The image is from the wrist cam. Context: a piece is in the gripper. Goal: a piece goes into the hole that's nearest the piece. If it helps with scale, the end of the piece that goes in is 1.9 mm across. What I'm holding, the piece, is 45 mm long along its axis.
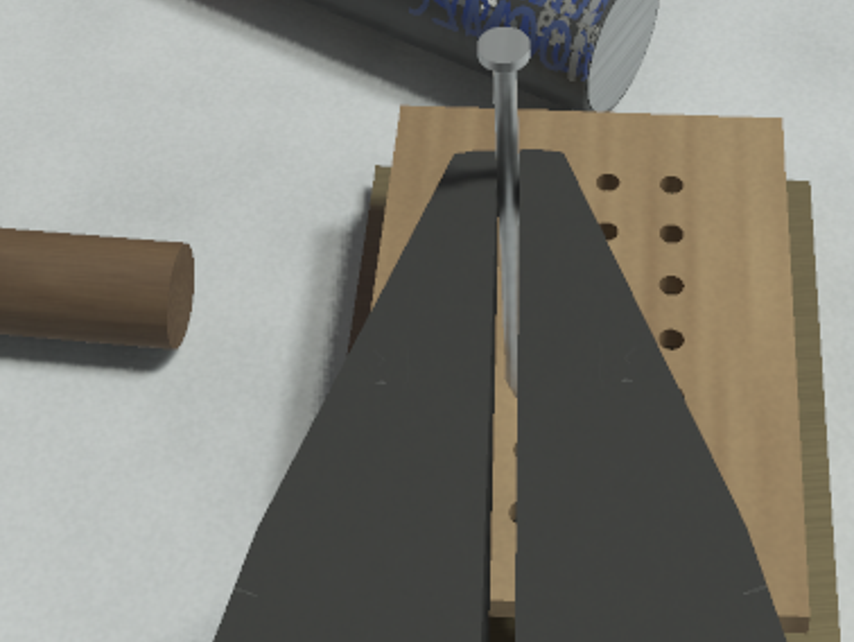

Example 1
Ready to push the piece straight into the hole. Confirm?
Yes. It's lined up and straight, so slide it straight in.
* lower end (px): x=516, y=396
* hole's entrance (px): x=522, y=512
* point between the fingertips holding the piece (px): x=509, y=169
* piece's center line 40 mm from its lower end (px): x=505, y=89
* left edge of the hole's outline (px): x=508, y=512
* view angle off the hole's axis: 34°
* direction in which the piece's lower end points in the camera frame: [0.04, 0.78, 0.62]
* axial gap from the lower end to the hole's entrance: 18 mm
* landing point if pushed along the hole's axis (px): x=519, y=510
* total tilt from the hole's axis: 0°
